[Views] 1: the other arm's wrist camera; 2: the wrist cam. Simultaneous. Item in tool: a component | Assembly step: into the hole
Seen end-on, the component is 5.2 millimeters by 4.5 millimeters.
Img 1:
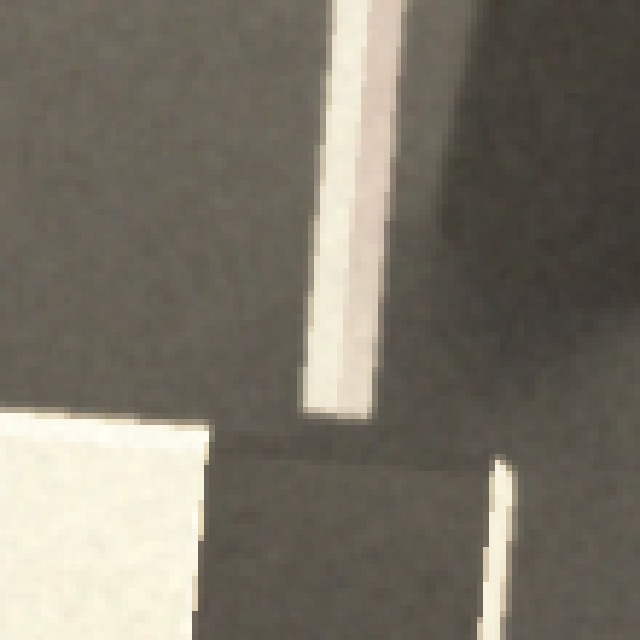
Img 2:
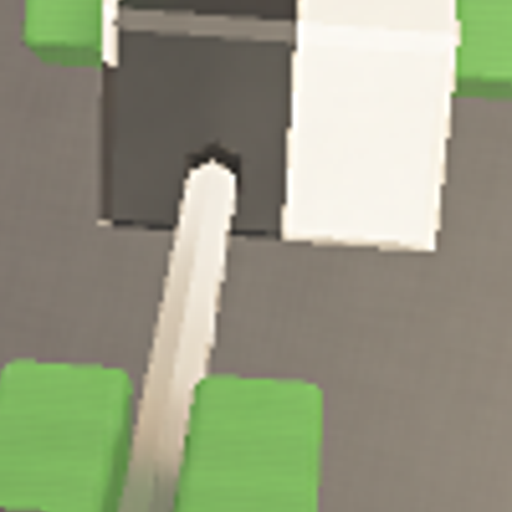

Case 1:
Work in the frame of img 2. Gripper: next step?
It's lined up and straight, so guide it straight in.

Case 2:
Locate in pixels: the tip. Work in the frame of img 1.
(337, 416)

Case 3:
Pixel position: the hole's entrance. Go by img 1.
(332, 453)

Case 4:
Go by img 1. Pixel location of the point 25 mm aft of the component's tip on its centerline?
(366, 48)

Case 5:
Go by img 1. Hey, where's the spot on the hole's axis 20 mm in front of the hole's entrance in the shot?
(355, 158)

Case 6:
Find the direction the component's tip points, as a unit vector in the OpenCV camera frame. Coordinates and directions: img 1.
[-0.08, 1.00, 0.02]

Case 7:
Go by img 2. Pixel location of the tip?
(212, 184)

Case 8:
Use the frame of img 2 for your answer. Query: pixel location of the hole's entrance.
(215, 173)

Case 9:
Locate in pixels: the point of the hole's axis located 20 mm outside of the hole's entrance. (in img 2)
(198, 266)

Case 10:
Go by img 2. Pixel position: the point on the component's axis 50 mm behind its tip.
(161, 463)

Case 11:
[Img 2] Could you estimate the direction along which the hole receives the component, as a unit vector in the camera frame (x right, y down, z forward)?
[0.01, -0.50, 0.86]

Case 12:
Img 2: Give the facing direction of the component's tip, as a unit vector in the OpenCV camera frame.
[0.01, -0.50, 0.86]

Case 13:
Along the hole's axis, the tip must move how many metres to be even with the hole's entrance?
0.0025 m

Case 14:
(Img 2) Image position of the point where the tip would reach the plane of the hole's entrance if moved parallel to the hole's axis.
(214, 173)

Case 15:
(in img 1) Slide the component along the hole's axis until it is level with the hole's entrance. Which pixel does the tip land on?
(334, 453)
